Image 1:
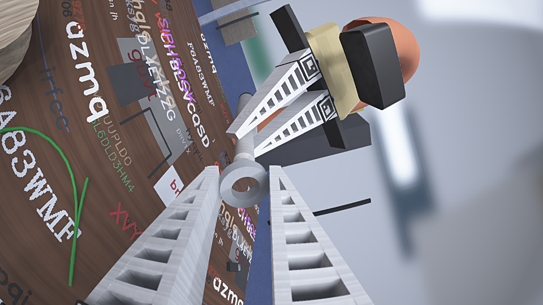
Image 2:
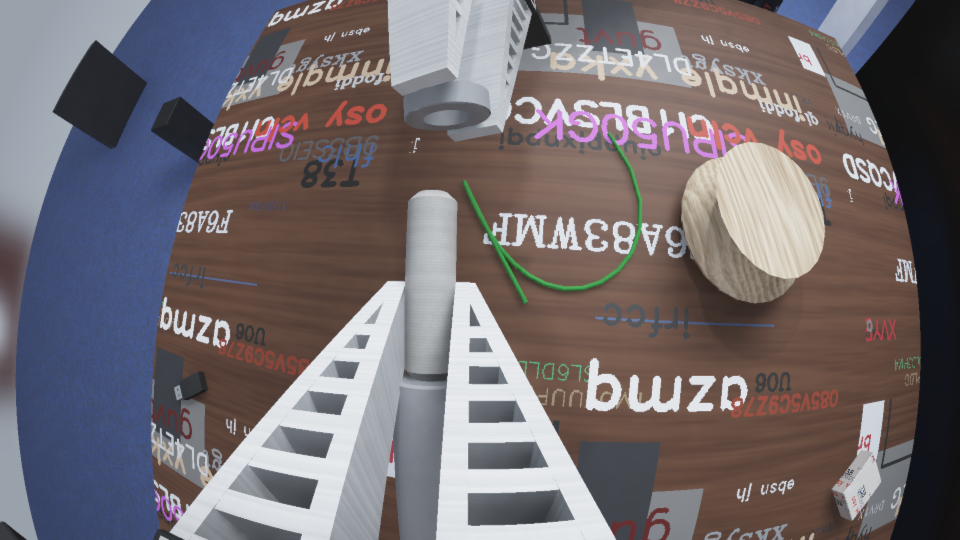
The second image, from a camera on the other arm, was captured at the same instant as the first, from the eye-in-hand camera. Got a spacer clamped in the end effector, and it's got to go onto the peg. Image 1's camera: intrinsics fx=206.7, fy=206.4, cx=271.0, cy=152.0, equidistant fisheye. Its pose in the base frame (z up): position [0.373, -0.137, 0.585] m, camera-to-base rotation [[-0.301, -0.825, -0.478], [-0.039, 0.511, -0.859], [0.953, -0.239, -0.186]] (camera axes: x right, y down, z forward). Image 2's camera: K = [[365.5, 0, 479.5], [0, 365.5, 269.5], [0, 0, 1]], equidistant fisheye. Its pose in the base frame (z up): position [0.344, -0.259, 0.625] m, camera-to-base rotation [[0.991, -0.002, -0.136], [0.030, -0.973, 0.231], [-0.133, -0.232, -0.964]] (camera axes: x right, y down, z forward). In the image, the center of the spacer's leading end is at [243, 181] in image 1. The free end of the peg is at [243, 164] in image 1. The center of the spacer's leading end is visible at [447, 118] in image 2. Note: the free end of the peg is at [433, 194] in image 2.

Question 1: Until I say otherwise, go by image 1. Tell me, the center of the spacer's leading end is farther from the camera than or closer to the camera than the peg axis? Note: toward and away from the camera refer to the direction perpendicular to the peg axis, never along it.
Closer
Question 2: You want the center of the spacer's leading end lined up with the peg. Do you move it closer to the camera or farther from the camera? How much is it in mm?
Farther, 3.2 mm
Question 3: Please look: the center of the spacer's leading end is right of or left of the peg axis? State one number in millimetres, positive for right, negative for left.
-0.2
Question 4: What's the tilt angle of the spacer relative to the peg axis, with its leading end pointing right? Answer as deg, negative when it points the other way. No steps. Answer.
-12
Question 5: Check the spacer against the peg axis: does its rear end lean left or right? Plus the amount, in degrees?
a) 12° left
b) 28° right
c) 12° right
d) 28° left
c
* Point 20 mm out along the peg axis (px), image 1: [243, 188]
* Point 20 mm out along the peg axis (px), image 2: [436, 118]
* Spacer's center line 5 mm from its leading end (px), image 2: [446, 99]
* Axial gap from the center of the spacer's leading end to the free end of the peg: 19.2 mm
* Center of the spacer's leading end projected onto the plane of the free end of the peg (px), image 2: [444, 192]
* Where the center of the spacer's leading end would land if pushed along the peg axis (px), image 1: [243, 158]
